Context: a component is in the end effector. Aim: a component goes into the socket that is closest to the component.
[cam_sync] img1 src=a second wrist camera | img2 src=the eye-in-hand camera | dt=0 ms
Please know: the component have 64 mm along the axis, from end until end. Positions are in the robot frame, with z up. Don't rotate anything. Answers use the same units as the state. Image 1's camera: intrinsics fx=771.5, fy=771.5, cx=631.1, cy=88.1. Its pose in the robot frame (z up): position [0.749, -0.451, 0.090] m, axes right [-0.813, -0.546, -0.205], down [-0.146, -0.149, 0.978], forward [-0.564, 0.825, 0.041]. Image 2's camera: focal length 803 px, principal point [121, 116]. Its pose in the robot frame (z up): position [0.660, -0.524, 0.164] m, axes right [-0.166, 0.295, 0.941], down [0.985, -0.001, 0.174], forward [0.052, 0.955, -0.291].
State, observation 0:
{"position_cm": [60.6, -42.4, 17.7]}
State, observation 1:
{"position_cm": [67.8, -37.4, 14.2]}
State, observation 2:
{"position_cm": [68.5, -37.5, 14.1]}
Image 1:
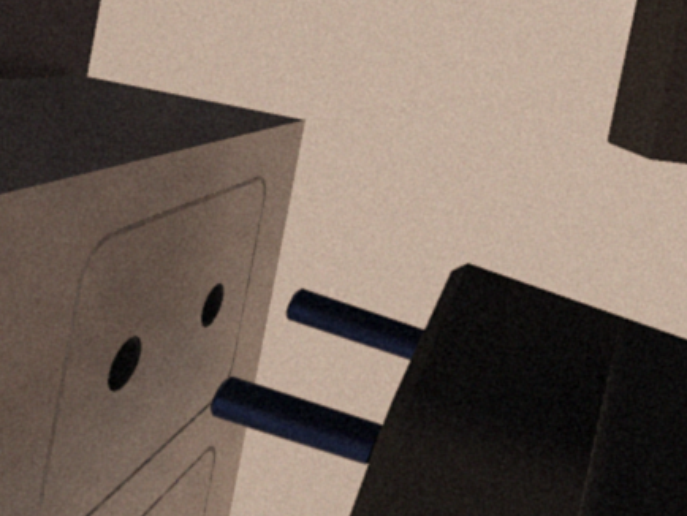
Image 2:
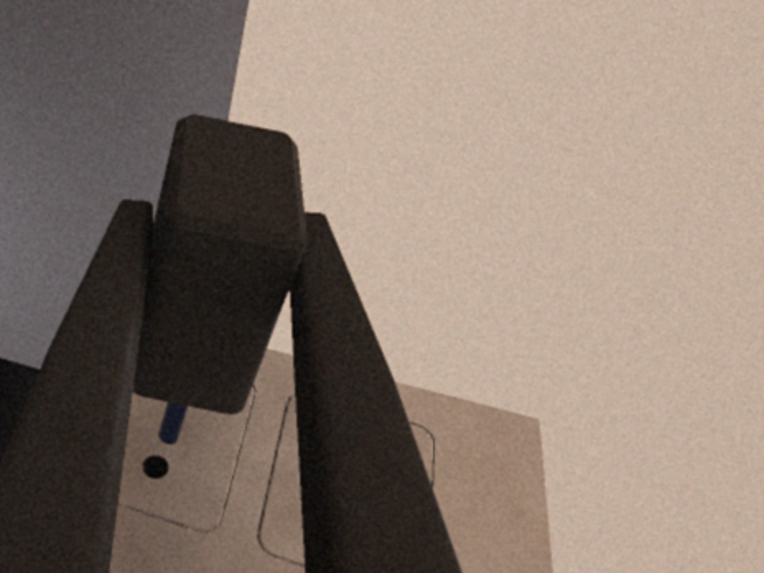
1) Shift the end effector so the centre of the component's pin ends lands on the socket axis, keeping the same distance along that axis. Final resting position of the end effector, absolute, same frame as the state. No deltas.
[68.6, -37.6, 14.1]

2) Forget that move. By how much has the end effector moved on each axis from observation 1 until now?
[0.7, -0.1, -0.1]
